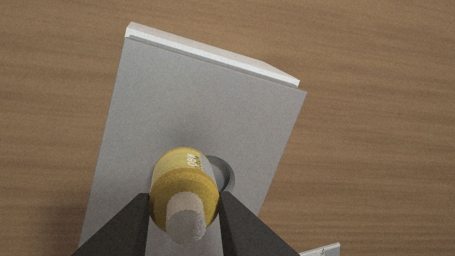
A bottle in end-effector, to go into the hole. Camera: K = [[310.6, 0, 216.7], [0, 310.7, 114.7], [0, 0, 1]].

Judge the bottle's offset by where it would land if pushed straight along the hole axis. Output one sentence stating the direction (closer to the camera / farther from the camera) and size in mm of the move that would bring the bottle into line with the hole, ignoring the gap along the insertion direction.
Move it 15.2 mm farther from the camera.

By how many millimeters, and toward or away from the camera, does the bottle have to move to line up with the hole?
15.2 mm away from the camera.

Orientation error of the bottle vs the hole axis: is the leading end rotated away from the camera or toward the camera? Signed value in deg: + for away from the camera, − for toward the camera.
3.4

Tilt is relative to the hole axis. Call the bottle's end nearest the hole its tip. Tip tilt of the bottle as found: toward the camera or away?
As found, the tip is tilted 3.4° away from the camera.

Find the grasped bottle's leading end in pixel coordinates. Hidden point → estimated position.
(182, 173)

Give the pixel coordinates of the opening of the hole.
(205, 182)

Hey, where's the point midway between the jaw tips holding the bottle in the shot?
(184, 201)

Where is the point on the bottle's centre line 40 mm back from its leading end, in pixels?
(186, 224)

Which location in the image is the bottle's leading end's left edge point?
(158, 175)

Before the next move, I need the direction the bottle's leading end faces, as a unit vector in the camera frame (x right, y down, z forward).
[-0.13, -0.25, 0.96]

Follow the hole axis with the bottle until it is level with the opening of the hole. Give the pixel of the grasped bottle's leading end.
(182, 158)

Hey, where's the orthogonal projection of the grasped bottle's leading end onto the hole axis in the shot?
(208, 199)

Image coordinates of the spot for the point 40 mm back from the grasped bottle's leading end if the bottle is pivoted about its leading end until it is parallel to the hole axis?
(184, 231)

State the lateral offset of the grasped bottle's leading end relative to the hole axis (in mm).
18.5 mm
